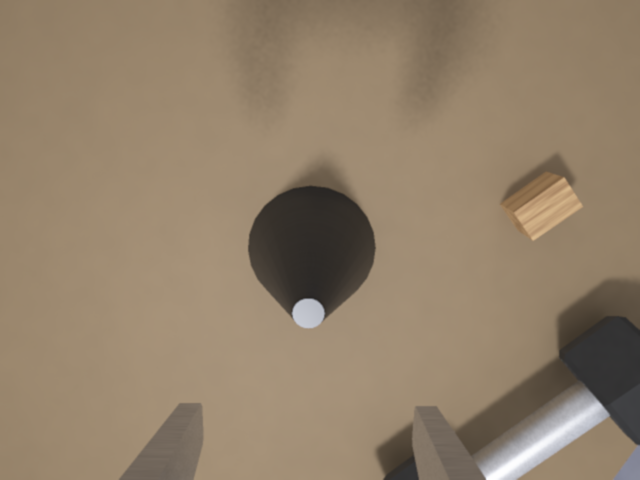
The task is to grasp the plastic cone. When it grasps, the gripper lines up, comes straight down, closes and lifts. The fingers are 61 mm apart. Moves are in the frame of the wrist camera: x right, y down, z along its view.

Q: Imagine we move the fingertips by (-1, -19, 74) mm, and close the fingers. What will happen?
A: It's held firmly, and lifts cleanly.

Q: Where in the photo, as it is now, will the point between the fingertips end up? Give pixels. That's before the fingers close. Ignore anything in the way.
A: (309, 318)

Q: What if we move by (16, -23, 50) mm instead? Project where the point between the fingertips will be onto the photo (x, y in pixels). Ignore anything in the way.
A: (352, 317)

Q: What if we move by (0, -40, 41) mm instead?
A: (311, 276)

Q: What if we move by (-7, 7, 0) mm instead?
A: (283, 447)

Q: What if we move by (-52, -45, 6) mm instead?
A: (135, 267)

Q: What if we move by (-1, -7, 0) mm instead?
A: (303, 397)

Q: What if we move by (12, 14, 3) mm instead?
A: (349, 465)
